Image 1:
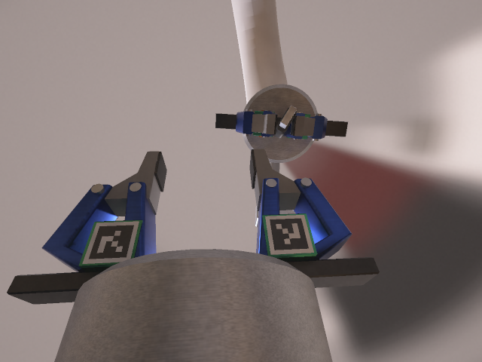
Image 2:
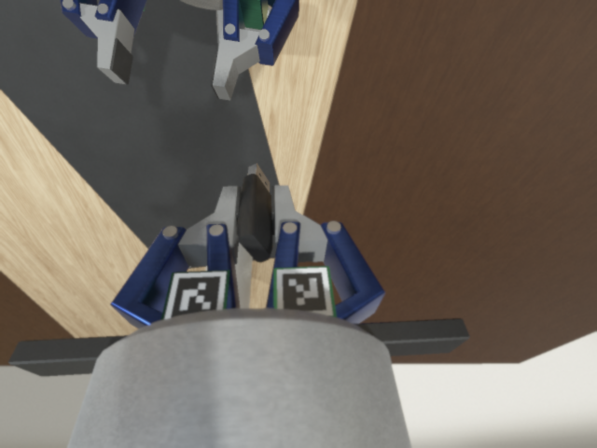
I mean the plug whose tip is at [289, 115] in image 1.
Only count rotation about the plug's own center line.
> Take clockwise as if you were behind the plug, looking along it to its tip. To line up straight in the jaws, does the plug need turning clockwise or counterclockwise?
Clockwise
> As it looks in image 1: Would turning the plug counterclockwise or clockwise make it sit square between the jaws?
Counterclockwise
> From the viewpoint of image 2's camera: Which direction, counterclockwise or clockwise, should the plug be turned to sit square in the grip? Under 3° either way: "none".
Clockwise
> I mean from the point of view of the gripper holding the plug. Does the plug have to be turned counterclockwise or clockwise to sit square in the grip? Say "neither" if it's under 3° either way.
Clockwise
